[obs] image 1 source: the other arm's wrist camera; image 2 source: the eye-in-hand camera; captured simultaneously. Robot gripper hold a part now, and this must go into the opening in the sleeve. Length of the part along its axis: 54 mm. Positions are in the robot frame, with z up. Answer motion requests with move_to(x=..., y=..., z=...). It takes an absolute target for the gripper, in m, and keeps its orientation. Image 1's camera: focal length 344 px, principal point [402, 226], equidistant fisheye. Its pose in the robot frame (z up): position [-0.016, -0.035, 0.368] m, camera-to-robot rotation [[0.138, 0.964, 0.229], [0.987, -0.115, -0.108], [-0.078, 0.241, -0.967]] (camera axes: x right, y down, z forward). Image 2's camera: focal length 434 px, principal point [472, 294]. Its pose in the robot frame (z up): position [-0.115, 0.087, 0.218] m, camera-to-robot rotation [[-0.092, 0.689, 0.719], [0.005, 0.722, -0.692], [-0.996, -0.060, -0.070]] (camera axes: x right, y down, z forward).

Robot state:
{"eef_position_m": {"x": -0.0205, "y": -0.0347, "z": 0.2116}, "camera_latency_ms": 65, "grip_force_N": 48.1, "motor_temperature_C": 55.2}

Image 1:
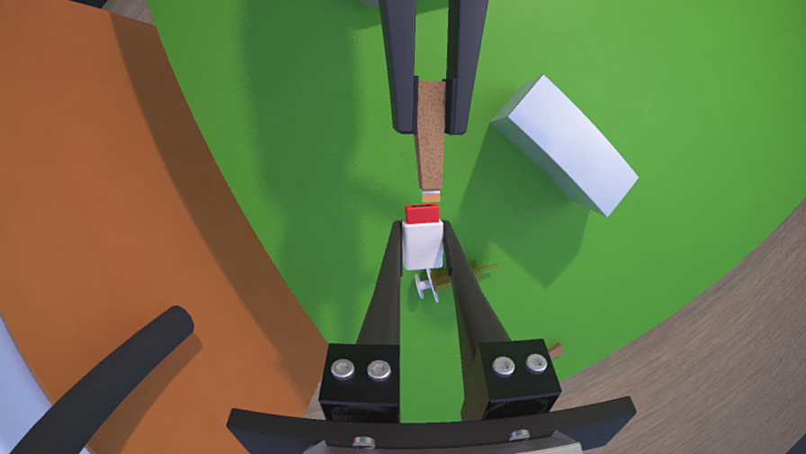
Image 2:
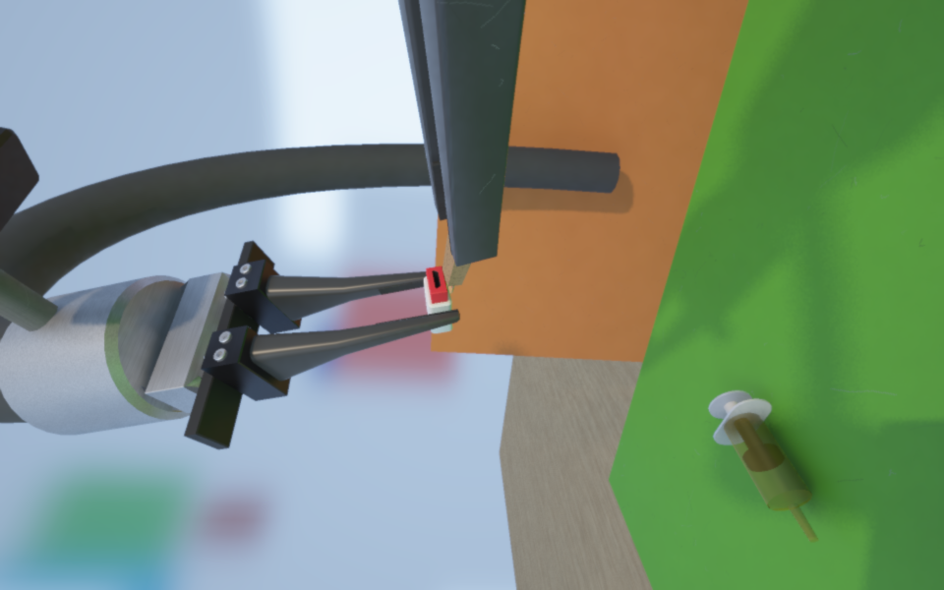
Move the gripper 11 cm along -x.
move_to(x=-0.1305, y=-0.0347, z=0.2116)
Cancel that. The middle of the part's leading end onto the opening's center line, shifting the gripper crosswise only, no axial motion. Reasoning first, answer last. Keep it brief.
Now at {"x": -0.0205, "y": -0.0347, "z": 0.2116}
Move by {"x": 0.0000, "y": -0.0039, "z": 0.0054}
x: -0.0205 + 0.0000 = -0.0205
y: -0.0347 - 0.0039 = -0.0386
z: 0.2116 + 0.0054 = 0.2170
So: move_to(x=-0.0205, y=-0.0386, z=0.2170)
